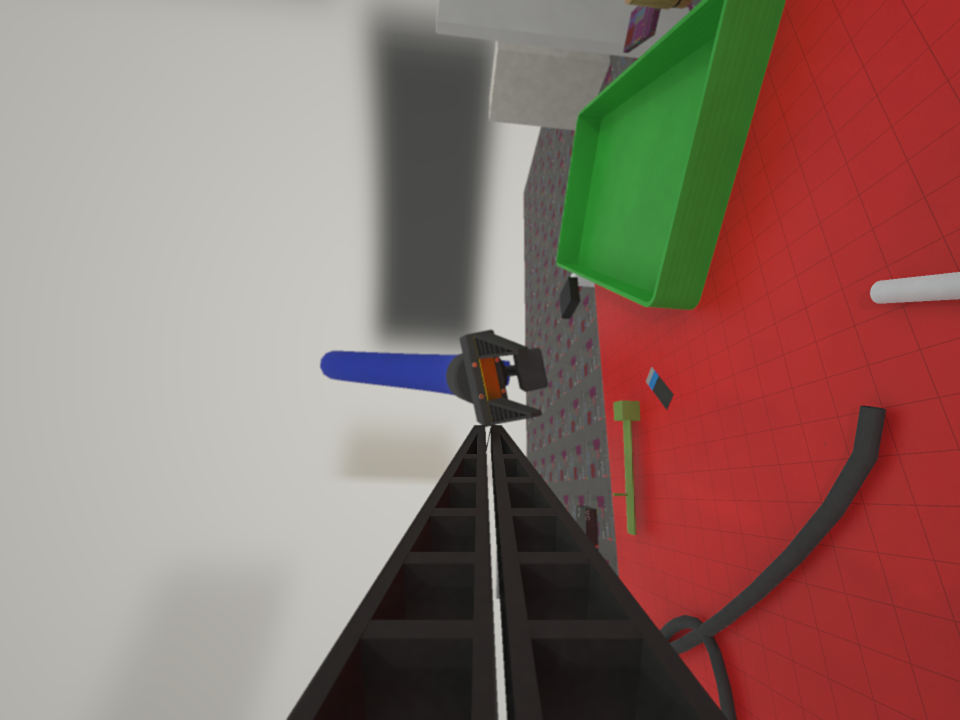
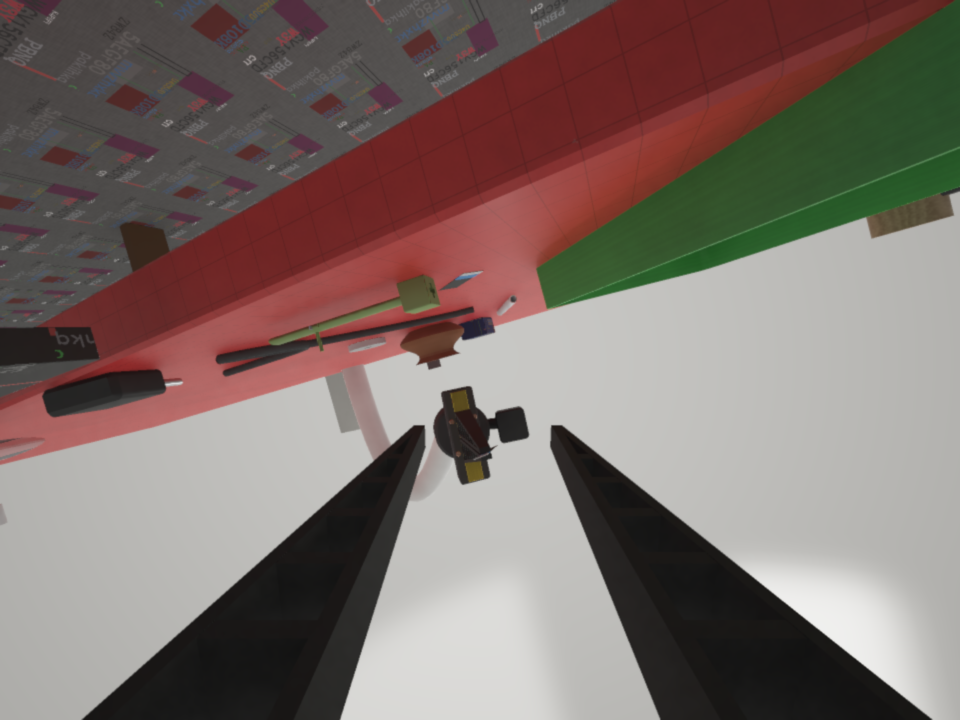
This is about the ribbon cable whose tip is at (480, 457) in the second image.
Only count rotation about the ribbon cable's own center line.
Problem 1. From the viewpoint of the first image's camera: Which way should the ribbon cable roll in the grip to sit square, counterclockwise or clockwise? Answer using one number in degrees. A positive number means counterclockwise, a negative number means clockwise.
12

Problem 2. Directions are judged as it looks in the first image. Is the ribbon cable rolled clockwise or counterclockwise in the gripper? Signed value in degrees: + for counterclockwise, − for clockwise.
-12

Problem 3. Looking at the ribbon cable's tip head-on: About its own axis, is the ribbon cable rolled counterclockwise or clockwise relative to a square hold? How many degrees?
Counterclockwise, 12 degrees

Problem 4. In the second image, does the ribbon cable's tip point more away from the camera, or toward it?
Toward
